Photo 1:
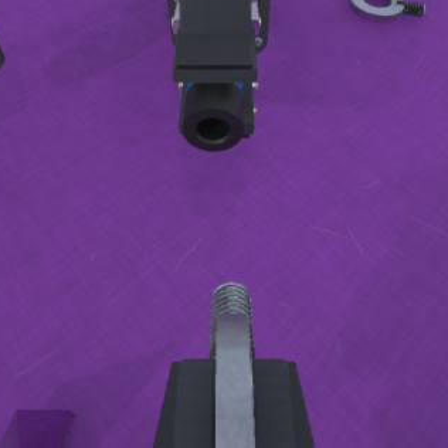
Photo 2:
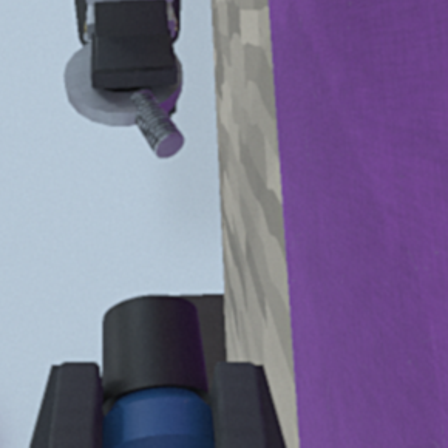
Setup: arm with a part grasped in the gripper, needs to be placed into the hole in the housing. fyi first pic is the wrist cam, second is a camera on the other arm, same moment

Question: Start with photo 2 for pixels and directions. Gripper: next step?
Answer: Swing the part's rear end 22° right, pivoting on its tip. Shift the part 8.7 mm left and 6.3 mm towards the camera. Then slide it straight in.
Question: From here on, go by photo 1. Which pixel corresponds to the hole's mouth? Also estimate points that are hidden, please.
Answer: [213, 131]
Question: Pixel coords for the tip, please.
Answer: [230, 297]
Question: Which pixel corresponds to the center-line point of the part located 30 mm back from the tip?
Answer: [233, 415]
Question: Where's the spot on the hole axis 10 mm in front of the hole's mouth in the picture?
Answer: [212, 155]
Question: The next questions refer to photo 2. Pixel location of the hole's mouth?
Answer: [150, 317]
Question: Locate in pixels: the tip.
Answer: [170, 146]
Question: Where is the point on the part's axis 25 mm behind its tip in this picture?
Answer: [133, 92]
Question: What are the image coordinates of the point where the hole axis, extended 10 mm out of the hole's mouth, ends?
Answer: [147, 270]
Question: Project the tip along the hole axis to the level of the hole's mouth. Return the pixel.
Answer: [193, 326]
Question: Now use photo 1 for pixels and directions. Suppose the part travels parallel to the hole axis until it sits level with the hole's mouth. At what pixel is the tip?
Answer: [231, 150]
